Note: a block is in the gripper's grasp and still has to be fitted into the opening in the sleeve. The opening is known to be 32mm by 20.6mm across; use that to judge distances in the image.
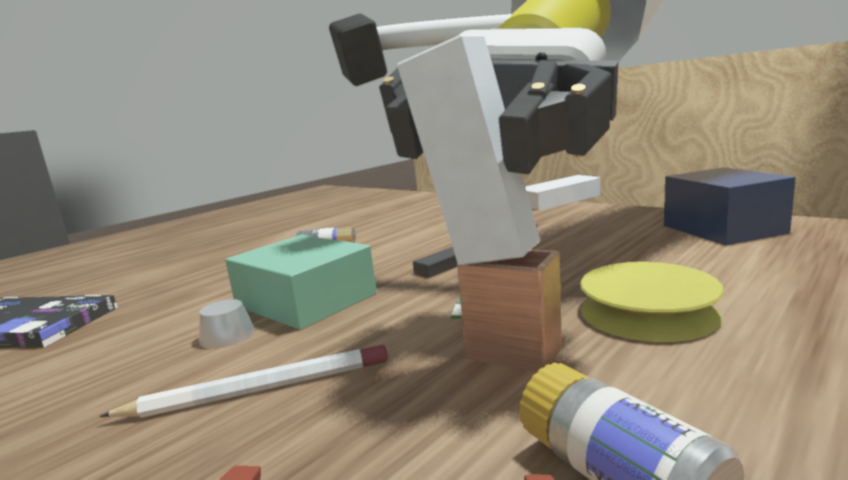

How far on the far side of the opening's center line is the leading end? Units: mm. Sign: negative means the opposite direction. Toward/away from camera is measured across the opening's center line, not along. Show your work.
Leading end at (499, 254), opening at (508, 257)
Gap along the axis ≈ 4.5 mm
Pushed straight in, it lands at (500, 264)
Its miss has a component of 6.7 px nearer to the camera
Scale that way ≈ 0.75 px/mm
Offset = 6.7 / 0.75 = 8.9 mm
So: -8.9
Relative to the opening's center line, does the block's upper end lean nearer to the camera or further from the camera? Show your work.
If it were straight, the block would be seen about 72° from end-on
It's seen about 76° from end-on
Its upper end leans 76 - 72 = 4° further from the camera, so its leading end points nearer to the camera
So: Further
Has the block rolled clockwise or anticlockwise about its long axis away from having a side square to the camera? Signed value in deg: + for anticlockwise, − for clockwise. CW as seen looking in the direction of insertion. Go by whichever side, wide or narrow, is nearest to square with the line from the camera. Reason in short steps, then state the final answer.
Across its leading end, its midline runs from (470, 258) to (531, 249)
Square to the camera, that would run from (466, 263) to (533, 244)
So it's rolled about 29° clockwise
So: -29
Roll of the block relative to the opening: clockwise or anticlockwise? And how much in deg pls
3 deg clockwise
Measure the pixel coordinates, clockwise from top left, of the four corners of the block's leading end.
(460, 265), (479, 251), (538, 242), (523, 256)
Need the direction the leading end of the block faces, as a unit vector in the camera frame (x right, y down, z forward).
[0.30, 0.94, 0.18]
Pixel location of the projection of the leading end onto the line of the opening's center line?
(507, 247)
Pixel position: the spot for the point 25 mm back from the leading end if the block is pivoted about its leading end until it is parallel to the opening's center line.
(495, 194)
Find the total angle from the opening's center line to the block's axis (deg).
13
